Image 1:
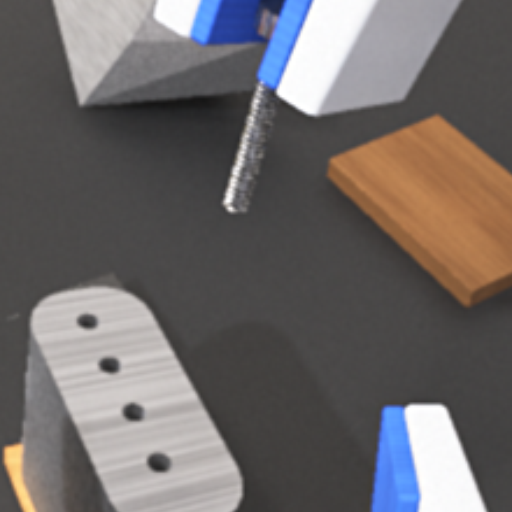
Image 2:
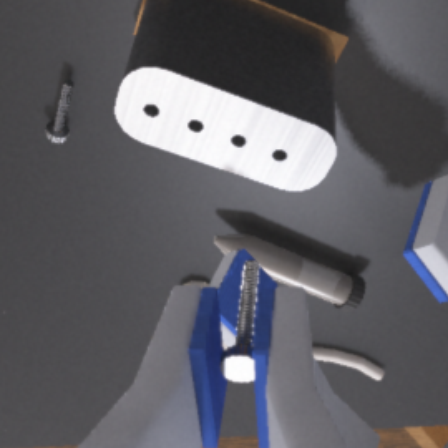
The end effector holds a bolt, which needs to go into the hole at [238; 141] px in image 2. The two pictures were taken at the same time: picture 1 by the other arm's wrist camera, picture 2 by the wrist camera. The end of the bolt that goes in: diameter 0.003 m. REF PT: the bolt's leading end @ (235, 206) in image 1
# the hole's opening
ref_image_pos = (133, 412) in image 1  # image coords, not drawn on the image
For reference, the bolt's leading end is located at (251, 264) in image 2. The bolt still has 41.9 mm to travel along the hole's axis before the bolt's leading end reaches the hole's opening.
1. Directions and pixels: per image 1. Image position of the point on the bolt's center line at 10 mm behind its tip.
(256, 135)
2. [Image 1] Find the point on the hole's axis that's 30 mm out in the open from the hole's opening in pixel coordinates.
(163, 265)
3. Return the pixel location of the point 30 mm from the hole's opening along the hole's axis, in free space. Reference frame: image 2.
(227, 234)
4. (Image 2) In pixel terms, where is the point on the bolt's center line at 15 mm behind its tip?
(245, 324)
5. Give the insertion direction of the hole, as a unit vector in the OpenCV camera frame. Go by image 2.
[0.03, -0.80, 0.60]
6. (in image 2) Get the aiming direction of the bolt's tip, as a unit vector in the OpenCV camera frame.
[0.04, -0.76, 0.65]
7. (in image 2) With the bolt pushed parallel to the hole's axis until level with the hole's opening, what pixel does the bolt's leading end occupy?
(263, 126)
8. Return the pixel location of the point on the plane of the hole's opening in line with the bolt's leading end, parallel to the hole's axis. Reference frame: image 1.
(179, 422)
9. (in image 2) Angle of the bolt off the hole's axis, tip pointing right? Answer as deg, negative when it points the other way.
1.1
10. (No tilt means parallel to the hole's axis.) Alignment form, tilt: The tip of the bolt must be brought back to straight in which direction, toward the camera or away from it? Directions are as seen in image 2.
The tip must be brought back 3.4° toward the camera.
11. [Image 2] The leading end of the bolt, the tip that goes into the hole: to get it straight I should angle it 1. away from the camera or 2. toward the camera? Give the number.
2
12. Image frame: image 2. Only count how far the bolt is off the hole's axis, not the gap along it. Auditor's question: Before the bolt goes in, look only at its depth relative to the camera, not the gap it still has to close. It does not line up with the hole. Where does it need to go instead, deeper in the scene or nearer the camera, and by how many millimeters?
Deeper in the scene, 4.9 mm
